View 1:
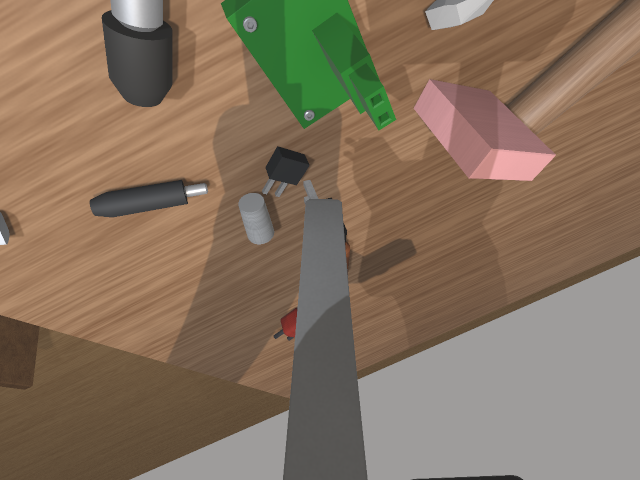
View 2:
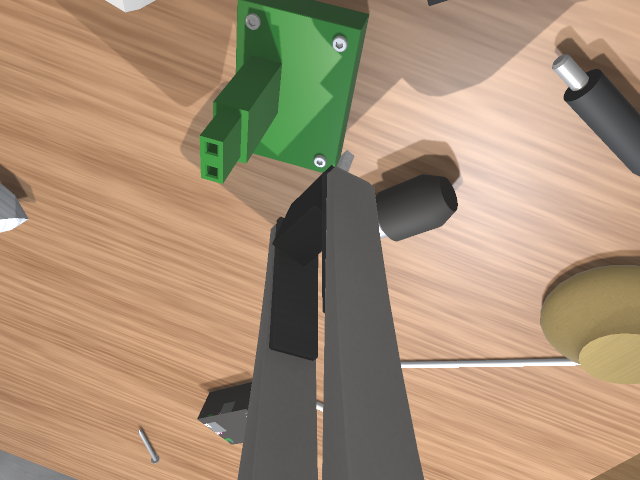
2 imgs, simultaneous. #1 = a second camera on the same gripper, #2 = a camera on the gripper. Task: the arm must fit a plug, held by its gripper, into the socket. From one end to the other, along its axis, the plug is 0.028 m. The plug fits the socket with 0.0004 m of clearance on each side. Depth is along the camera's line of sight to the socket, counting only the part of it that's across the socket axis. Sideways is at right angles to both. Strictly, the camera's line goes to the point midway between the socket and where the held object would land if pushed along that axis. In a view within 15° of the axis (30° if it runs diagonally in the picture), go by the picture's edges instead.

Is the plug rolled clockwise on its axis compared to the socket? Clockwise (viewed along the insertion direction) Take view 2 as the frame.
Yes
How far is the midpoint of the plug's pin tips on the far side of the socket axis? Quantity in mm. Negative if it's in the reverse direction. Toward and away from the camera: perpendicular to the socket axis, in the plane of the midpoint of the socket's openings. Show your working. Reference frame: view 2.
View 2: tip at [338, 164], socket at [211, 160]
View 1: tip at [307, 190], socket at [381, 109]
Let g be the gap along the axis, d the offset away from view 2's camera, and s the offset to the right in view 2
s ≈ 29.4 mm
In view 2 it looks -17.6 mm out along the axis: 0.69 g + 0.71 d - 0.1 s = -17.6
In view 1 it looks 5.9 mm out along the axis: 0.68 g - 0.64 d - 0.34 s = 5.9
Solving: g = 2.1 mm, d = -22.6 mm
=> -22.6
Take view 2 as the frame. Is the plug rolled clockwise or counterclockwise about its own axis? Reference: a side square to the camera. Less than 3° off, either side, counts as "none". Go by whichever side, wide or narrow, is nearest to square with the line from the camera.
Clockwise
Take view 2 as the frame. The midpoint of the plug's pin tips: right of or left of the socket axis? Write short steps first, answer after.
Tip at [338, 164], socket at [211, 160]
Gap along the axis ≈ 2.0 mm
Pushed straight in, it lands at [340, 160]
Its miss has a component of 111.8 px right
Scale that way ≈ 3.8 px/mm
Offset = 111.8 / 3.8 = 29.4 mm
=> Right
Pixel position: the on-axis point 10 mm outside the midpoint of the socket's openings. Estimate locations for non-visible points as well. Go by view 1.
[394, 128]
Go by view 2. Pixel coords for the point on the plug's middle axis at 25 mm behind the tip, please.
[311, 230]
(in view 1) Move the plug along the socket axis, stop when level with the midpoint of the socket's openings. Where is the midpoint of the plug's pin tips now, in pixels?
[305, 187]
